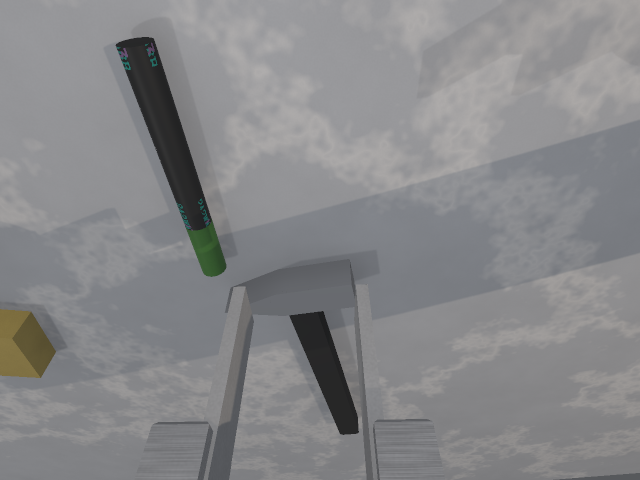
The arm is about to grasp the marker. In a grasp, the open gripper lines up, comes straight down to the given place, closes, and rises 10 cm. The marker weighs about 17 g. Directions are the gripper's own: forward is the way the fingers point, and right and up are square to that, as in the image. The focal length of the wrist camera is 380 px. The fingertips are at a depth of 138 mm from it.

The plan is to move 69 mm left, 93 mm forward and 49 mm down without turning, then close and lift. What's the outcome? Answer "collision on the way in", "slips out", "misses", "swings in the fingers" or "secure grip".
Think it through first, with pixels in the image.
Open fingertips: (174, 239) and (233, 237)
Their height above the table: 6 mm
Way in: clear.
The fingers overlap it by 10 mm from their tips.
Width at the pads: 16 mm
Once gripped, the pads press on it head-on.
Weight: about 17 g
Center of mass: (183, 180), 44 mm horizontally from the middle of where it's gripped
The pads can hold that.
Answer: secure grip
